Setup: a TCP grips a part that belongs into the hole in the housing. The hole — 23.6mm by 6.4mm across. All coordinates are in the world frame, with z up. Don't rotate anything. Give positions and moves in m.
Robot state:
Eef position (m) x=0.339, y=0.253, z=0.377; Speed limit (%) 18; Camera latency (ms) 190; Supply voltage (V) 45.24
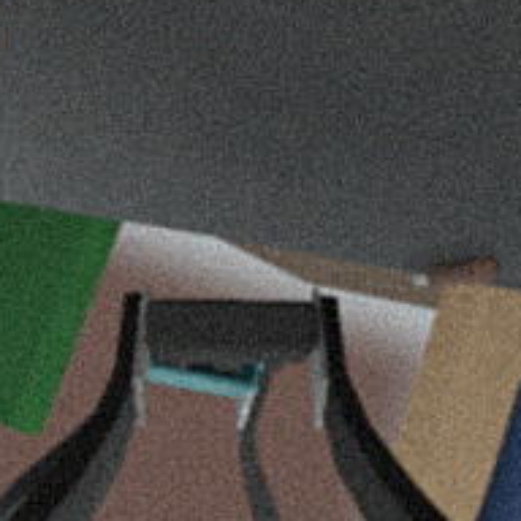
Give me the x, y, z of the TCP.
x=0.339, y=0.253, z=0.377
